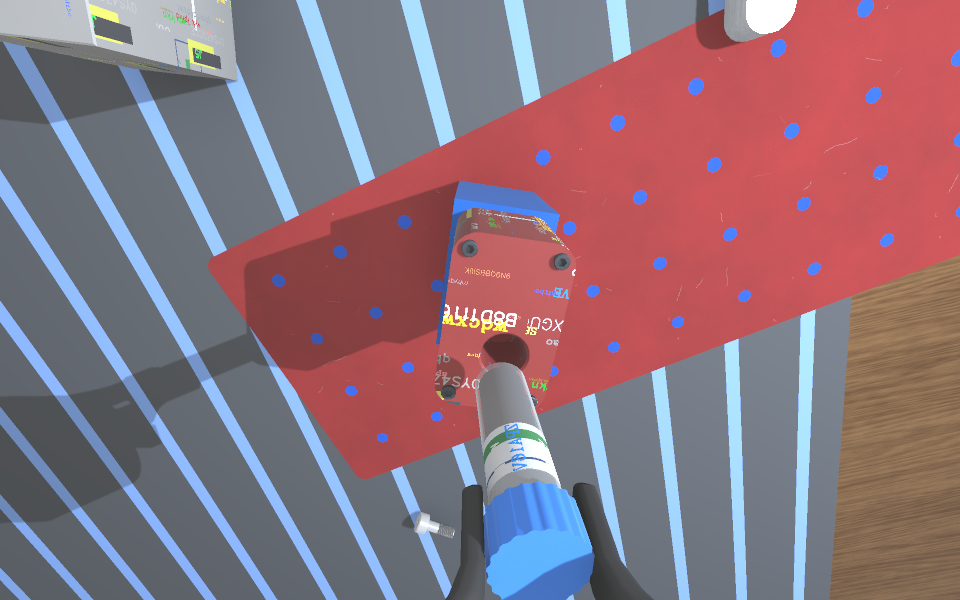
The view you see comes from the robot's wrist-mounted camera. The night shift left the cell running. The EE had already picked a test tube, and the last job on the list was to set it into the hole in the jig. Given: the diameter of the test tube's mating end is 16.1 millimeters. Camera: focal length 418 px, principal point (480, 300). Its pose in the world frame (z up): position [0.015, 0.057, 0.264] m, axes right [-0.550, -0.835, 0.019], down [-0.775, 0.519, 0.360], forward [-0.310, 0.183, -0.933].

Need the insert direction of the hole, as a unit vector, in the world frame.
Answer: [0.00, 0.00, -1.00]
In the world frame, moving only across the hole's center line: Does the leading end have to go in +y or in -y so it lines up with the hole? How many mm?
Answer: -y, 2.1 mm
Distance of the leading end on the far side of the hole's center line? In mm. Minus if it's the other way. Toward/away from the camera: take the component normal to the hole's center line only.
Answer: -0.4
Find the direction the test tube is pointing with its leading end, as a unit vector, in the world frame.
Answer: [0.03, 0.05, -1.00]
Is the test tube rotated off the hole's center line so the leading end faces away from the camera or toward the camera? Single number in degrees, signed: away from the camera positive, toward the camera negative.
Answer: -1
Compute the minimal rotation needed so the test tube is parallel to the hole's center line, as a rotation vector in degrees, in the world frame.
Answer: [-3, 2, 0]
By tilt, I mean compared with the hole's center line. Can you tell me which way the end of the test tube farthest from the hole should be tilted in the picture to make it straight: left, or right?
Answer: Left
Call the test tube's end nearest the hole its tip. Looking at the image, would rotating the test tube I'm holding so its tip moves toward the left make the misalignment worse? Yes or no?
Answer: Yes
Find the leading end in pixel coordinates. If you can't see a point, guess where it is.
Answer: (499, 382)
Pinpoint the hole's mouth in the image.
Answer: (504, 355)
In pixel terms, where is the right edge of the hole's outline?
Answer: (527, 352)
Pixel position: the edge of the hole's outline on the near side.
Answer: (501, 334)
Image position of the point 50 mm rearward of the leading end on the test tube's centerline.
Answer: (529, 515)
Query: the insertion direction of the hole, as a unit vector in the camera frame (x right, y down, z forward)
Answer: [-0.02, -0.36, 0.93]
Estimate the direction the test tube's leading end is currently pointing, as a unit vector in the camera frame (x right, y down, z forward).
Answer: [-0.08, -0.36, 0.93]
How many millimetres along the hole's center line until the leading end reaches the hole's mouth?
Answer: 17.7 mm
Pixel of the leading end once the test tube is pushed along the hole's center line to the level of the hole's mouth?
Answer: (496, 355)
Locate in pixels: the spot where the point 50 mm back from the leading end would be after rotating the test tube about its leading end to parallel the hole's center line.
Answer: (515, 515)
